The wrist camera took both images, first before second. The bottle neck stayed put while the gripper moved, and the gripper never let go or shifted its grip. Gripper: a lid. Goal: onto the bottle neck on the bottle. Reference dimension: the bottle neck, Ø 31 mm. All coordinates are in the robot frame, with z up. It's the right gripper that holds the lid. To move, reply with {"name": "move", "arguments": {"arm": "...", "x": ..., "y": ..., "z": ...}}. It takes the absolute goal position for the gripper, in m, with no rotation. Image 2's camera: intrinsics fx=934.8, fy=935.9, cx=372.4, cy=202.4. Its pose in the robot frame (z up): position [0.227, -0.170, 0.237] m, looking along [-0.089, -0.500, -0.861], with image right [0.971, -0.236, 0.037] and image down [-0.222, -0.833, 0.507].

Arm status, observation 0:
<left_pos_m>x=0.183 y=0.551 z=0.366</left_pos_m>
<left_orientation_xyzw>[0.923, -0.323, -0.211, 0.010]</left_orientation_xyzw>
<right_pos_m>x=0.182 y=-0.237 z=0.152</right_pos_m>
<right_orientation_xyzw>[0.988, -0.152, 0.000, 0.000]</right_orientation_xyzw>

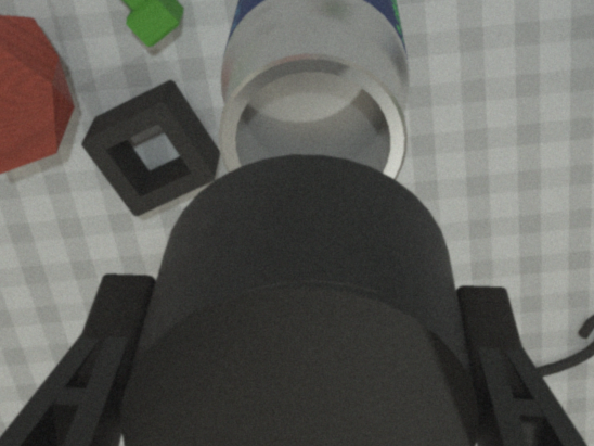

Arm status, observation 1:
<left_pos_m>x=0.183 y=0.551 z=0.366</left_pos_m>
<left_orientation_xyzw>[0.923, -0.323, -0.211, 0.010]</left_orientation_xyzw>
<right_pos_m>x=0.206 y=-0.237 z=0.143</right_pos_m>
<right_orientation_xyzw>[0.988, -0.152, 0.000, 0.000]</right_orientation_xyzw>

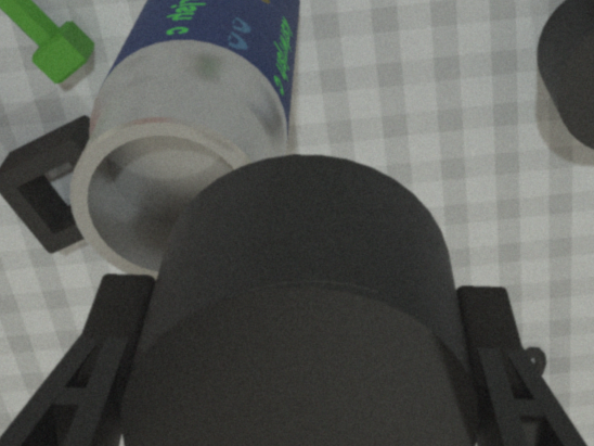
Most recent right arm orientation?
[0.988, -0.152, 0.000, 0.000]
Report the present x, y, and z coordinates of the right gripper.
x=0.206 y=-0.237 z=0.143
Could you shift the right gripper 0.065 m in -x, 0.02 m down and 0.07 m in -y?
{"name": "move", "arguments": {"arm": "right", "x": 0.141, "y": -0.307, "z": 0.123}}
